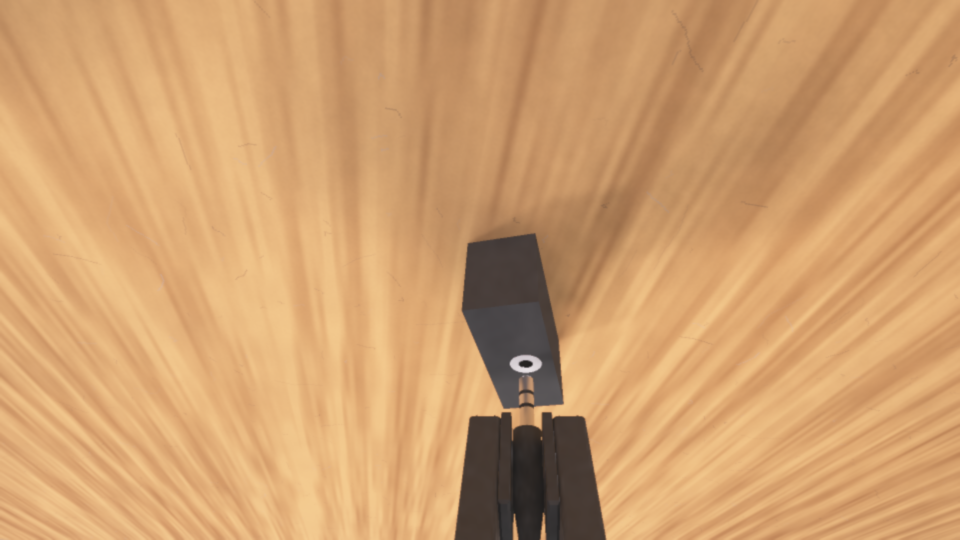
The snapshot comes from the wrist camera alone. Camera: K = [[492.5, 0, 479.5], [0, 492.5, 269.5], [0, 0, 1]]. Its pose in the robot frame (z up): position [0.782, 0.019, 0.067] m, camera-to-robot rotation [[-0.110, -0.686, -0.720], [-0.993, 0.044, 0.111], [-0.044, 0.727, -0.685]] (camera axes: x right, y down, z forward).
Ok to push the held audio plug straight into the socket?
Yes. It's lined up and straight, so push it straight in.
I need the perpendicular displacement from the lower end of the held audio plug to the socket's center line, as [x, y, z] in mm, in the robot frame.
[0.0, 0.0, 0.0]
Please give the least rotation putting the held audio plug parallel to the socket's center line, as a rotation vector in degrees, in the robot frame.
[0, 0, 0]
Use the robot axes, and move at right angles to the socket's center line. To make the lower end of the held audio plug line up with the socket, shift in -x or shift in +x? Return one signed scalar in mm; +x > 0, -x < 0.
0.0
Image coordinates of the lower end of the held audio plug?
(526,377)
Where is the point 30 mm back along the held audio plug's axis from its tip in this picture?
(528,504)
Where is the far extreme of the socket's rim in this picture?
(525,367)
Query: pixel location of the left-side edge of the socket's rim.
(518,363)
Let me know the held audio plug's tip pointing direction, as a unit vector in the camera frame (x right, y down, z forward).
[0.05, -0.73, 0.69]
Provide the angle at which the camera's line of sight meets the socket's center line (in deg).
57°
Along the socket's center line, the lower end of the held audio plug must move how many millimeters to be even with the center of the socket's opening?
4.1 mm
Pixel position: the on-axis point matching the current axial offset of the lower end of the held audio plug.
(526,378)
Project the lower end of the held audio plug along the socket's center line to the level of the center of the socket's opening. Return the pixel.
(525,363)
